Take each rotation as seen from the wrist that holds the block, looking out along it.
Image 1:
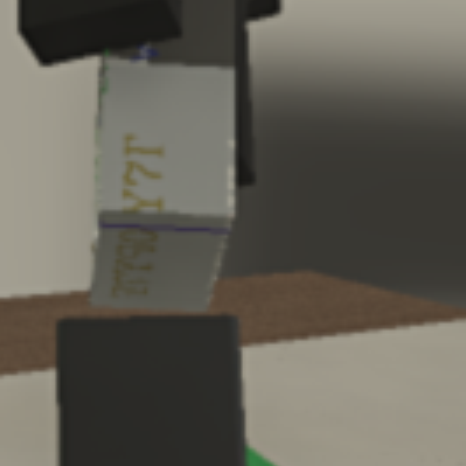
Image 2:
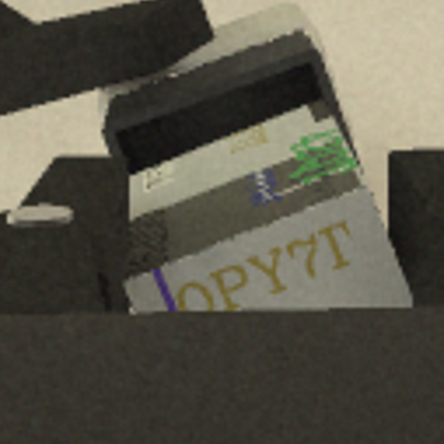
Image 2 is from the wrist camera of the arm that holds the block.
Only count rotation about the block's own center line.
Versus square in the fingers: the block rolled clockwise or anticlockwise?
anticlockwise
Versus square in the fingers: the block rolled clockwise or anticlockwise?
anticlockwise
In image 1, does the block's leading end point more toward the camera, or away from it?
toward
